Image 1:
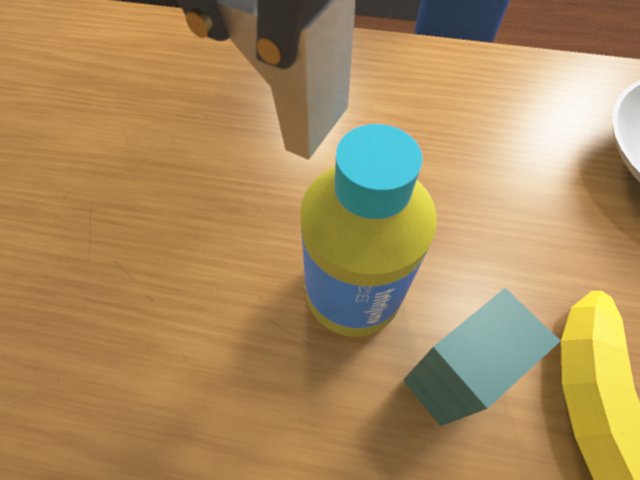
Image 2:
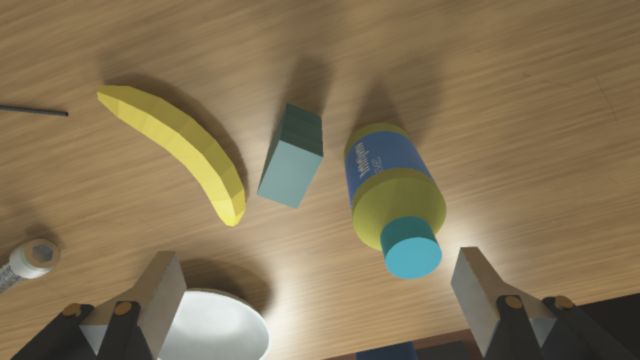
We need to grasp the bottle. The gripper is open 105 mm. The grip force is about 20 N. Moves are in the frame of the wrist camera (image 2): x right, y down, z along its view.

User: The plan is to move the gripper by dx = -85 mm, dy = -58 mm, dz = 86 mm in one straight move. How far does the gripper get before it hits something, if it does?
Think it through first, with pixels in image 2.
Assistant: Path of the gripper's tip: (318, 268) to (184, 141)
Height above the table: 140 mm to 35 mm
After 100 mm, a finger hits the tall block at (299, 147).
Answer: About 100 mm

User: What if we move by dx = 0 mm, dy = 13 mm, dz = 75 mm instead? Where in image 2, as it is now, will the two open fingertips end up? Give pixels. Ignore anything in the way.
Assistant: (231, 259) and (405, 256)

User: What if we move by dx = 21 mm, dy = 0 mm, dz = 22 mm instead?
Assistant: (248, 257) and (483, 253)

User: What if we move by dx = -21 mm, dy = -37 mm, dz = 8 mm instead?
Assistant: (137, 174) and (395, 171)

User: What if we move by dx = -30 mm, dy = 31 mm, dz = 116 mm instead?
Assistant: (205, 270) and (350, 268)
